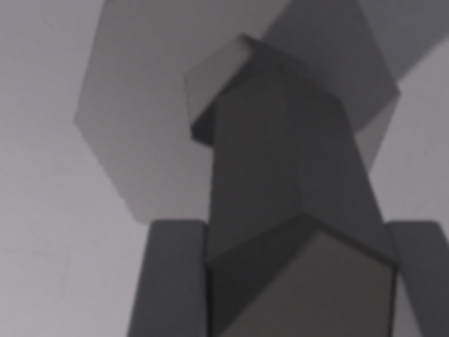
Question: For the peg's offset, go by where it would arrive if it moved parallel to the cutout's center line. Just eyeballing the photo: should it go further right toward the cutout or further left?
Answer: It should go further left.
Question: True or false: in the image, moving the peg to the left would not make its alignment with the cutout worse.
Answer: True
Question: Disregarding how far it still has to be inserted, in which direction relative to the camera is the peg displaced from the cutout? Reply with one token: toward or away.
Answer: away
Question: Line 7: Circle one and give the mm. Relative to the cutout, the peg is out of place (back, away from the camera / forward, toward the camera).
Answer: Back, away from the camera, 7 mm
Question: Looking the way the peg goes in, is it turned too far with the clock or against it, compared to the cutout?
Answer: With it
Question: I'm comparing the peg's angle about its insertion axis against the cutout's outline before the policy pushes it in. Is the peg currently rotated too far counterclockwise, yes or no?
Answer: No.
